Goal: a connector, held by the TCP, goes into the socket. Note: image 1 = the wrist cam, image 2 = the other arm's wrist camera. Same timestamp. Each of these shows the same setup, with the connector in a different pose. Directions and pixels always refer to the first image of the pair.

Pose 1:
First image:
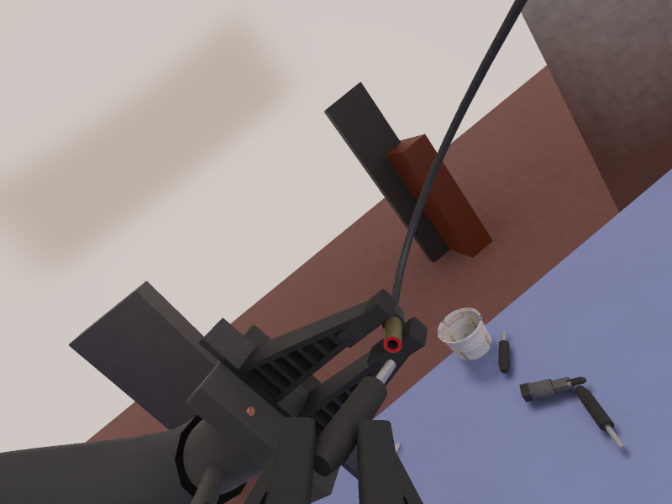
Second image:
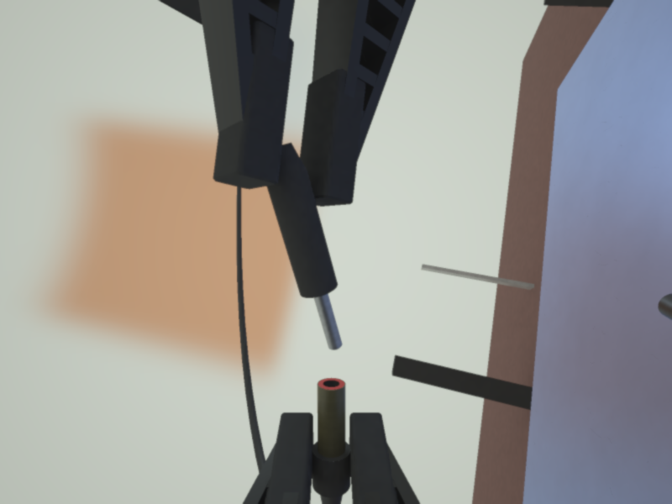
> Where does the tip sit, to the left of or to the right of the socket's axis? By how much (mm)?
Left, 0.1 mm
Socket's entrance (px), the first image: x=392, y=344
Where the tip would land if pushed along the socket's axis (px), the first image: x=392, y=348
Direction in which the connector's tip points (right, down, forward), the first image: [0.50, -0.25, 0.83]

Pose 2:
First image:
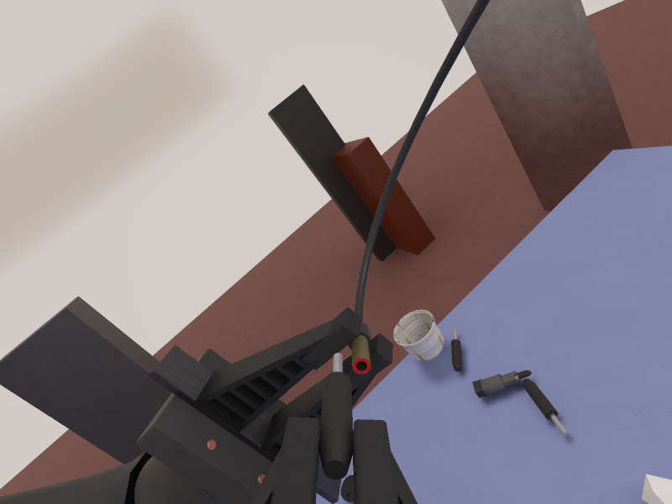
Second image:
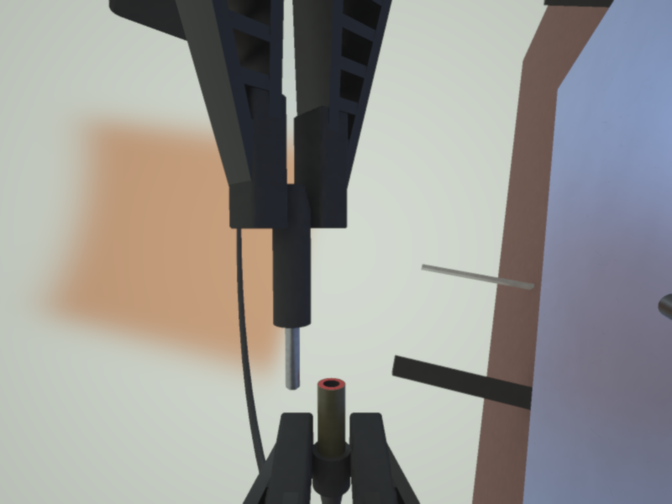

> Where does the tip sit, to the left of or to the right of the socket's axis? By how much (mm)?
Left, 9.7 mm
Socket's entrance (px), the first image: x=361, y=366
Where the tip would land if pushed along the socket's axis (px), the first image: x=338, y=356
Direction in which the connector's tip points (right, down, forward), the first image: [0.03, -0.27, 0.96]

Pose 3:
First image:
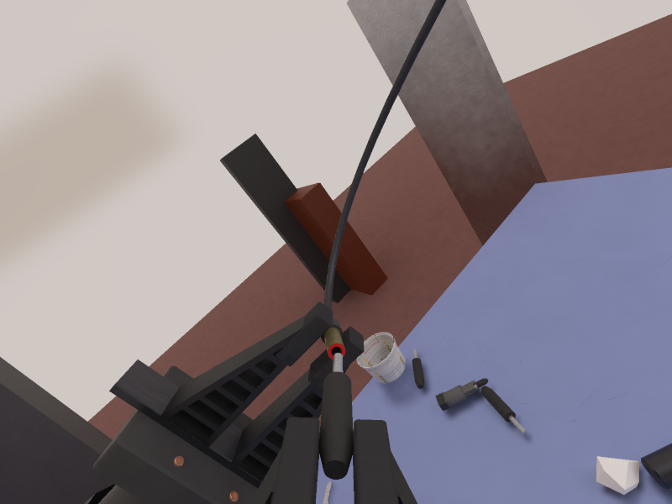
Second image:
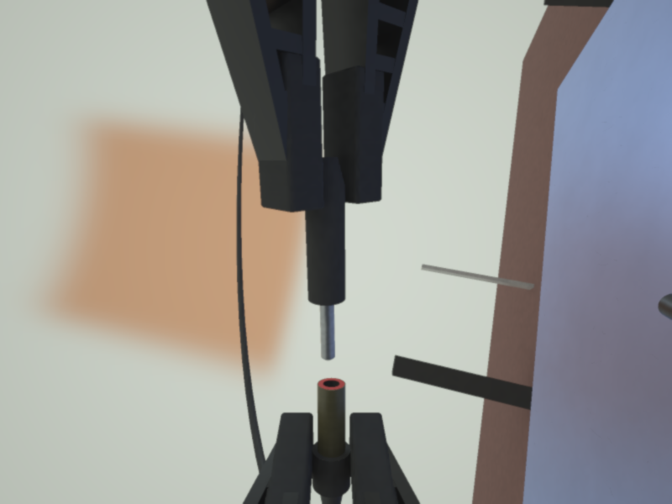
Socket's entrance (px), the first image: x=336, y=351
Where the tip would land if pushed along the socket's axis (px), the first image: x=336, y=349
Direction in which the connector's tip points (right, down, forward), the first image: [0.03, -0.27, 0.96]

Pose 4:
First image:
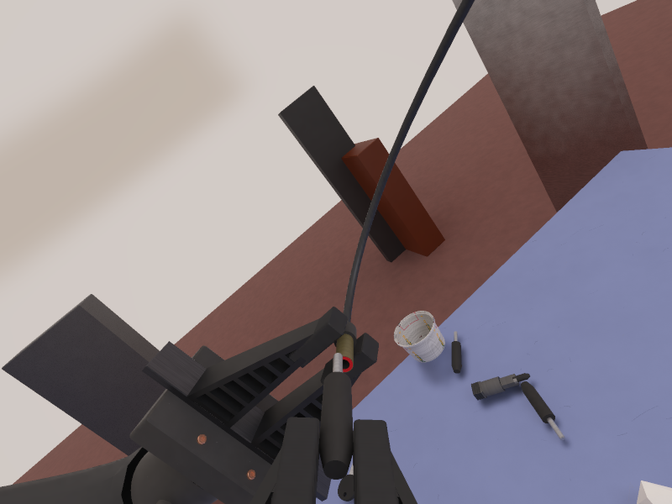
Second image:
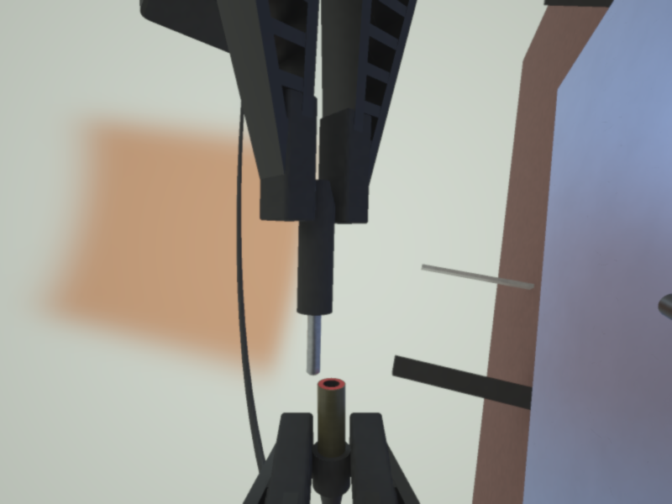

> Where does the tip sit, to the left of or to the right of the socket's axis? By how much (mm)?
Left, 2.7 mm
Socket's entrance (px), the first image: x=344, y=364
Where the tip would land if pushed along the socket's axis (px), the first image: x=338, y=353
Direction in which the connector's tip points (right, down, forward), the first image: [0.03, -0.27, 0.96]

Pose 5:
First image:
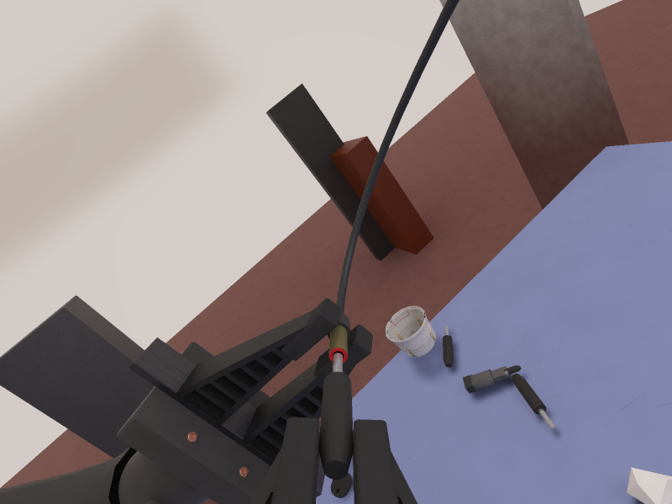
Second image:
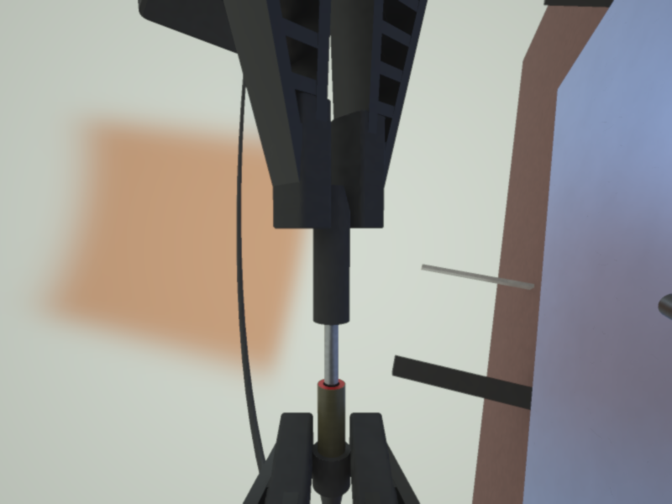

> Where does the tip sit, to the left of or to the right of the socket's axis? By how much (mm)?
Left, 0.1 mm
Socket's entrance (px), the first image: x=338, y=355
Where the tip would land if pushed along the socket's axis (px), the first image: x=338, y=356
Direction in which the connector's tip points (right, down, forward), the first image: [0.03, -0.27, 0.96]

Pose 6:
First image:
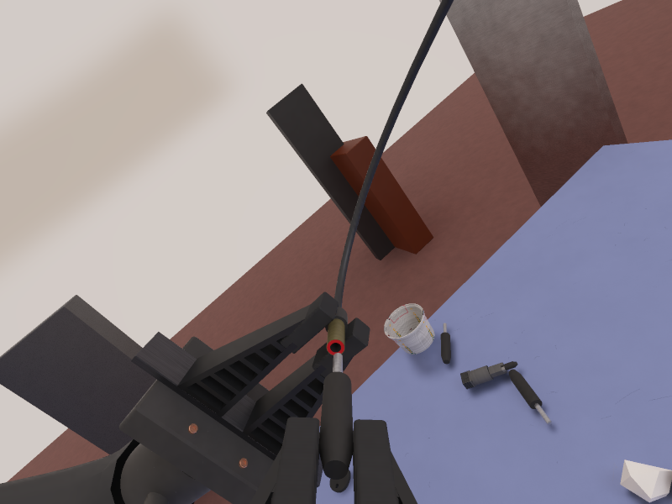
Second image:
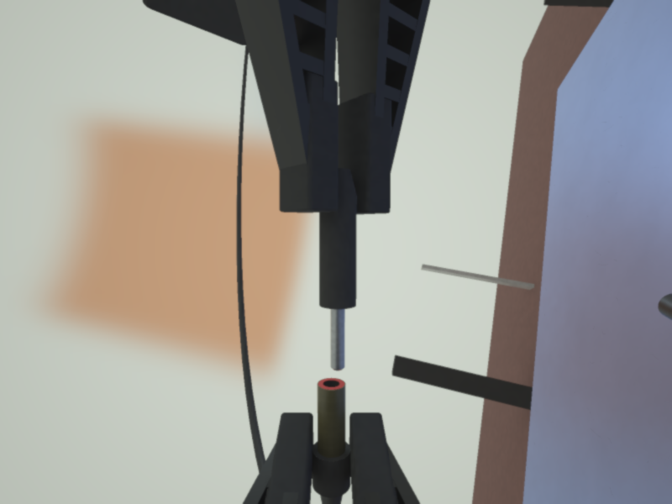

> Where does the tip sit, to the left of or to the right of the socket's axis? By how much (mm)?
Right, 1.1 mm
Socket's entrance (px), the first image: x=335, y=347
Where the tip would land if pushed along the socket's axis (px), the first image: x=338, y=350
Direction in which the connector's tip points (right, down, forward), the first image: [0.03, -0.27, 0.96]
